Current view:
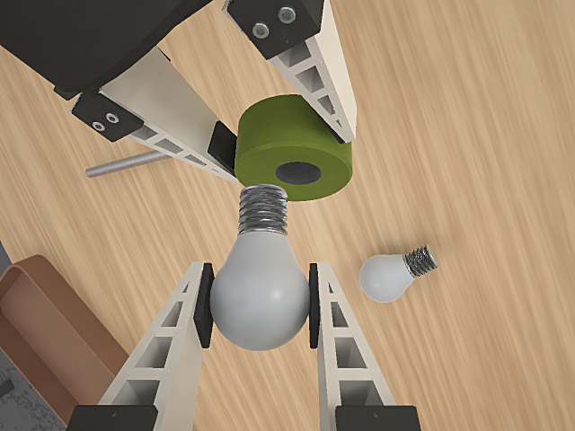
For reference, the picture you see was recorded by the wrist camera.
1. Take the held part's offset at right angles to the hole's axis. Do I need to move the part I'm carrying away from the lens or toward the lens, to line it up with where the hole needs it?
I need to move it away from the lens.
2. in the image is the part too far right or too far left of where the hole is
too far left
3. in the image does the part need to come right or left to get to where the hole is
right
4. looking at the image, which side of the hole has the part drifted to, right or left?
left
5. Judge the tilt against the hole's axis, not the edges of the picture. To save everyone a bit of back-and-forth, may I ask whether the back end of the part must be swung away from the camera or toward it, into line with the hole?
Toward
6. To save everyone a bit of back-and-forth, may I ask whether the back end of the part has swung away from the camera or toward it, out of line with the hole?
Away
